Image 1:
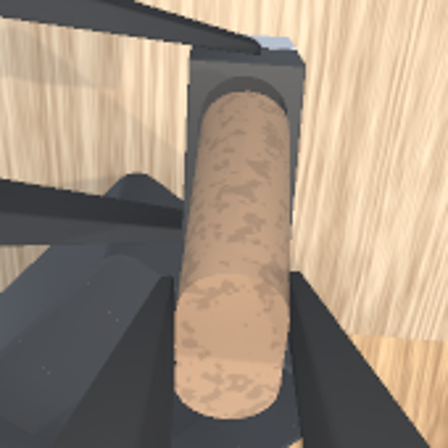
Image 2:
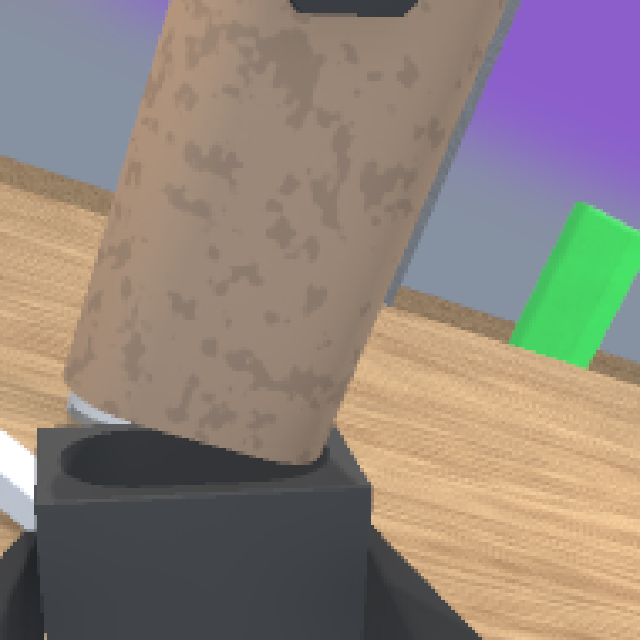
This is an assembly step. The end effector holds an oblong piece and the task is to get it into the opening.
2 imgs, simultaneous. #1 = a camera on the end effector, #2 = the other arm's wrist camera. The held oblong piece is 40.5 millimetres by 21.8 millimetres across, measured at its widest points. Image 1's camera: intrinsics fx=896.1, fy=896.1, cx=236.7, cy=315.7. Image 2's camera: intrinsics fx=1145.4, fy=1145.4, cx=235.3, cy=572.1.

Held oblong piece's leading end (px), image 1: (242, 163)
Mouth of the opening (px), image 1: (241, 156)
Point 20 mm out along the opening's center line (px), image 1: (243, 177)
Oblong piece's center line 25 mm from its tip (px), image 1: (238, 222)
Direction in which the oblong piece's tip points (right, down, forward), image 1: [0.04, -0.68, 0.74]
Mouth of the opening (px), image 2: (195, 454)
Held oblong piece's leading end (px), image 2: (194, 412)
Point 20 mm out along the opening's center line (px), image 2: (193, 324)
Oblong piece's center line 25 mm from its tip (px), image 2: (250, 252)
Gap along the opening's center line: 6.7 mm
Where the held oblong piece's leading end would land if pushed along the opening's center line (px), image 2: (195, 454)
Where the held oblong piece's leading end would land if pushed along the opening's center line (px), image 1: (241, 156)
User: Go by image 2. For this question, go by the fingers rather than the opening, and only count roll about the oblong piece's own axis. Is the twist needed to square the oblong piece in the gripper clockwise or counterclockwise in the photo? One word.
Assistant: counterclockwise
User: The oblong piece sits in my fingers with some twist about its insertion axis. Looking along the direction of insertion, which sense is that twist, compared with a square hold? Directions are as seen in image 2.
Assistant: Clockwise
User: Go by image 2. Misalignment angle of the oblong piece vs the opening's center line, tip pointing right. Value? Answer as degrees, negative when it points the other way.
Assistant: -19
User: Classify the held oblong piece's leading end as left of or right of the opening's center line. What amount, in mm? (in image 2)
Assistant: 0.0 mm
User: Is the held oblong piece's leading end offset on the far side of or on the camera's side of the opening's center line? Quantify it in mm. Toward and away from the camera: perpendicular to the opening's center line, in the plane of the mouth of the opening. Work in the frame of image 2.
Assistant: 0.1 mm to the far side
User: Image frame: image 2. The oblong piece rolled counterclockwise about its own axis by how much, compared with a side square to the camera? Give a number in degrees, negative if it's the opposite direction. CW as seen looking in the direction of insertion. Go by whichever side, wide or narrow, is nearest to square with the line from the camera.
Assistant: 12
